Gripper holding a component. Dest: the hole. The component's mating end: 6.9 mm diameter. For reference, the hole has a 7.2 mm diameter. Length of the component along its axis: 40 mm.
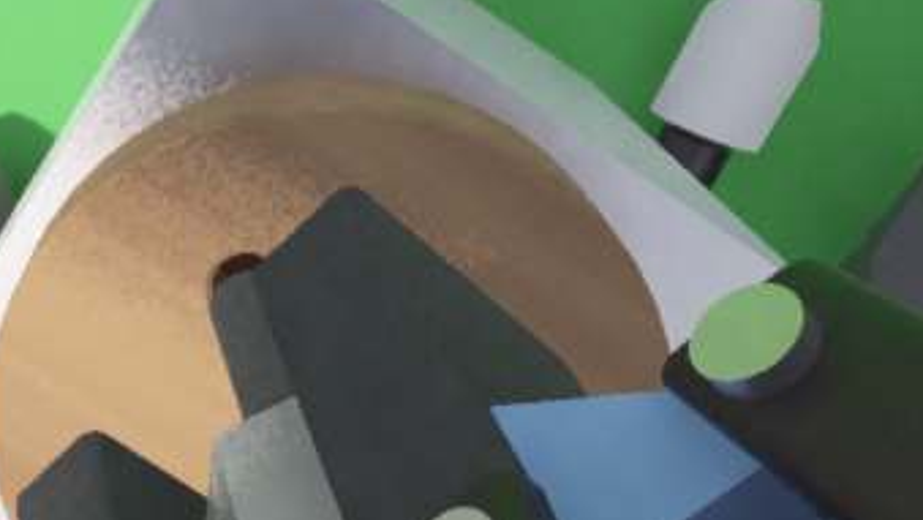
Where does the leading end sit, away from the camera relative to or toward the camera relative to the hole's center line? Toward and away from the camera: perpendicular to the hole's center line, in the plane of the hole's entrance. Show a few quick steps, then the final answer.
Leading end at (245, 299), hole at (246, 288)
Gap along the axis ≈ 16.9 mm
Pushed straight in, it lands at (247, 238)
Its miss has a component of 50.0 px toward the camera
Scale that way ≈ 9.36 px/mm
Offset = 50.0 / 9.36 = 5.3 mm
Answer: toward
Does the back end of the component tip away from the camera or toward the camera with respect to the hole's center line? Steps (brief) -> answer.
Leading end at (245, 299)
20 mm back along its center line: (297, 441)
If it were straight, that would be at (243, 397)
The difference has a component of 47.3 px away from the camera
At about 11.87 px/mm, that's 47.3 / 11.87 = 4.0 mm
Its back end leans asin(4.0 / 20) = 12° that way, so its leading end points toward the camera
Answer: away
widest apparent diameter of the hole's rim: 71 px
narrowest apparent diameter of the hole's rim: 66 px
